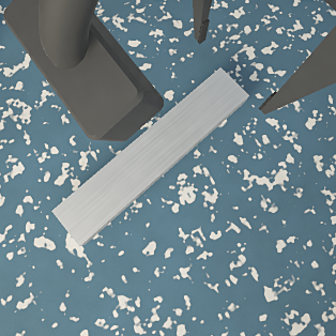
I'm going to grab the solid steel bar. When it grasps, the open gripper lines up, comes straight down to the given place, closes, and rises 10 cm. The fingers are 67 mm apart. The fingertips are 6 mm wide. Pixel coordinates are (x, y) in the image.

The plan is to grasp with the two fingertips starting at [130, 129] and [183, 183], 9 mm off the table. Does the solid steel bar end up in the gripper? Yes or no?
Yes
